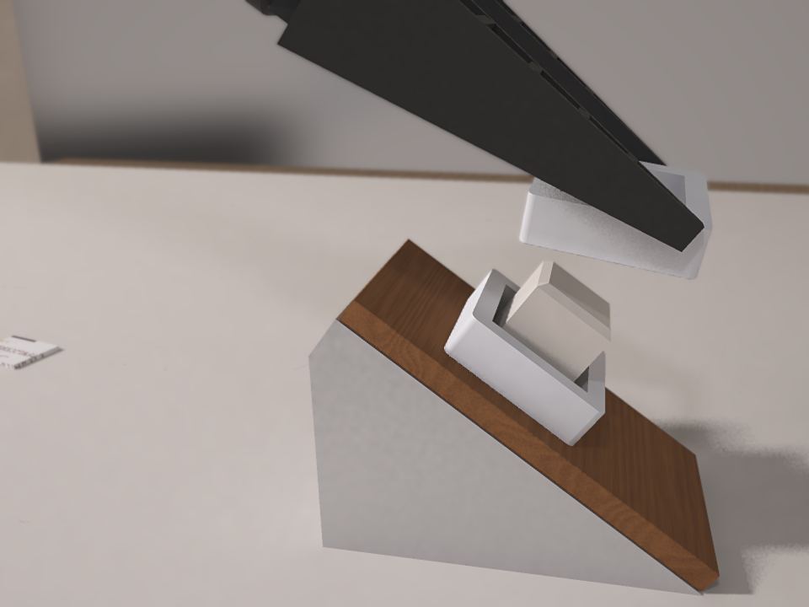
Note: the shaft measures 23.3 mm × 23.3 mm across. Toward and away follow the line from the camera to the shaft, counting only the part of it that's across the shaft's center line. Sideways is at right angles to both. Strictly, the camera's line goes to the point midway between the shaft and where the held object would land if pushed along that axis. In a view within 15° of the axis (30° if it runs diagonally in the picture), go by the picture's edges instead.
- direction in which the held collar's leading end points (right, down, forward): [-0.11, 0.87, 0.48]
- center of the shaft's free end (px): (580, 293)
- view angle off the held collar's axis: 69°
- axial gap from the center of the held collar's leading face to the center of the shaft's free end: 18 mm

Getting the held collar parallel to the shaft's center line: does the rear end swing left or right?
right

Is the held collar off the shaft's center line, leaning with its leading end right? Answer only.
yes

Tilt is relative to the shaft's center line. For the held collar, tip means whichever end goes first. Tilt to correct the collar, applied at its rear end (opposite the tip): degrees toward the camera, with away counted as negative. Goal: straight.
-13°

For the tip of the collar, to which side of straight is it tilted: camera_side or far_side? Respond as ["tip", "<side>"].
["tip", "far_side"]
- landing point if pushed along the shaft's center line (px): (565, 282)
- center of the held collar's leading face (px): (610, 229)
